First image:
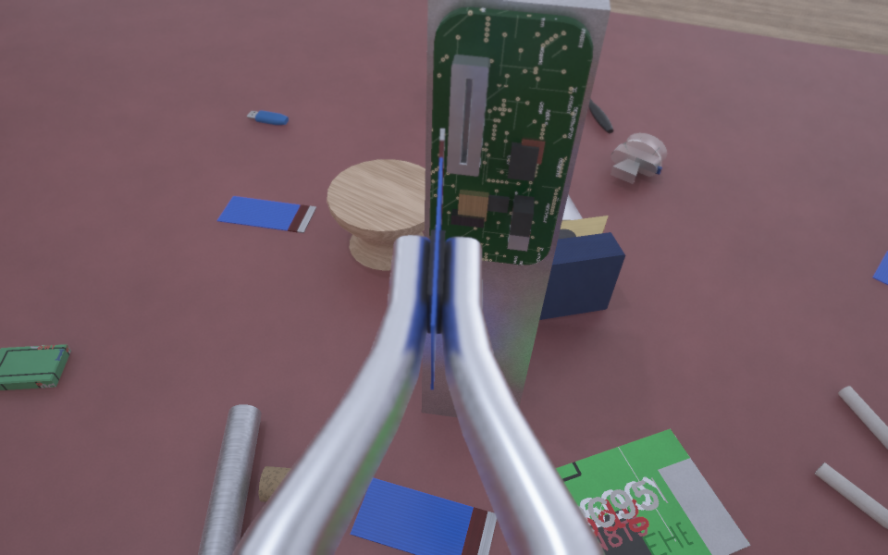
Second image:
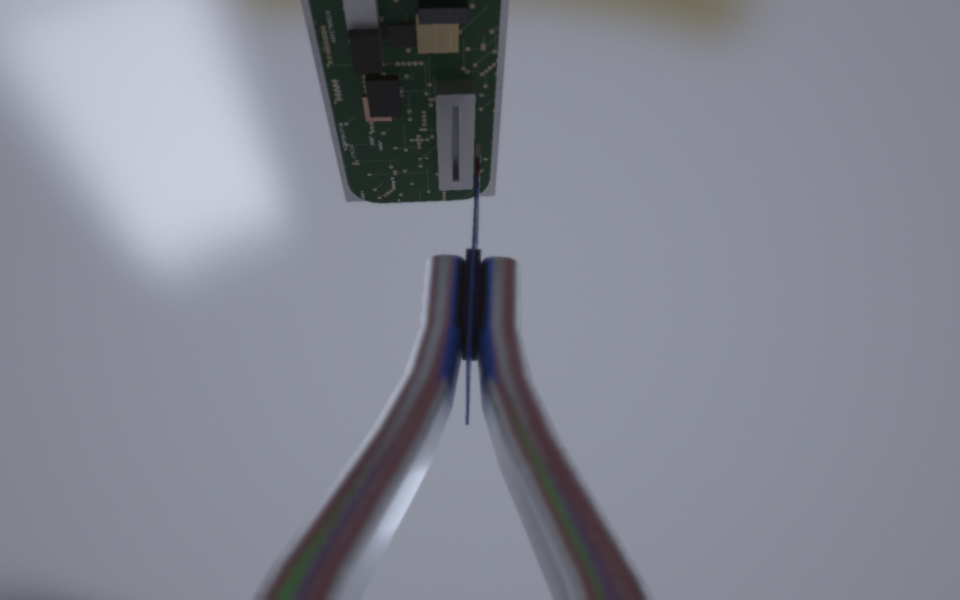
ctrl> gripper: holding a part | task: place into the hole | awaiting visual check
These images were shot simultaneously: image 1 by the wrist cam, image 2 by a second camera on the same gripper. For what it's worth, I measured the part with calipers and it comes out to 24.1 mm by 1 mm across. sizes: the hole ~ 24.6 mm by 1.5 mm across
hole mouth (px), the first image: (466, 124)
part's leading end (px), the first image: (441, 168)
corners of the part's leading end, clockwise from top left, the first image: (440, 128), (444, 128), (442, 203), (439, 203)
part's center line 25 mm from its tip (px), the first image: (438, 246)
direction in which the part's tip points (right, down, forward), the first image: [0.03, -0.79, 0.62]
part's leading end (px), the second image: (477, 187)
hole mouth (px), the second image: (455, 146)
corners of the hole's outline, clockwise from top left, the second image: (452, 107), (459, 107), (458, 180), (453, 180)
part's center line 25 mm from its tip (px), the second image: (473, 270)
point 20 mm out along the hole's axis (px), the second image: (460, 210)
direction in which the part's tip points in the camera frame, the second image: [0.03, -0.79, 0.62]
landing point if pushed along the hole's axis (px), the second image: (472, 136)
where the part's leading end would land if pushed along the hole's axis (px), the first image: (450, 133)
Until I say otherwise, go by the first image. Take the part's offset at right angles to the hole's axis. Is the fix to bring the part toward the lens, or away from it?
Toward the lens, 3.7 mm.
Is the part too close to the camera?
No.
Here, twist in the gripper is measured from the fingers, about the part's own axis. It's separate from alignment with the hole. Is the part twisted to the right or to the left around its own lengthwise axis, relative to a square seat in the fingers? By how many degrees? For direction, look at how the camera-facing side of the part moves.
0°
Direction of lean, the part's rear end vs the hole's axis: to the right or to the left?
right
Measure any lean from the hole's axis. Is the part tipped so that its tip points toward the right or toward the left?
Its tip points toward the left.
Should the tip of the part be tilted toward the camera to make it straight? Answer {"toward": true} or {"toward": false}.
{"toward": false}
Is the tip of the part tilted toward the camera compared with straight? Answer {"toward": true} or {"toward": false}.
{"toward": true}
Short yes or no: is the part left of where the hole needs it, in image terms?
Yes
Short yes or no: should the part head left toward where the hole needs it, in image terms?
No
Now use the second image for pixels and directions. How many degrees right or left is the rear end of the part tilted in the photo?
6° left.
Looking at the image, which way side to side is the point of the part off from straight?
Right
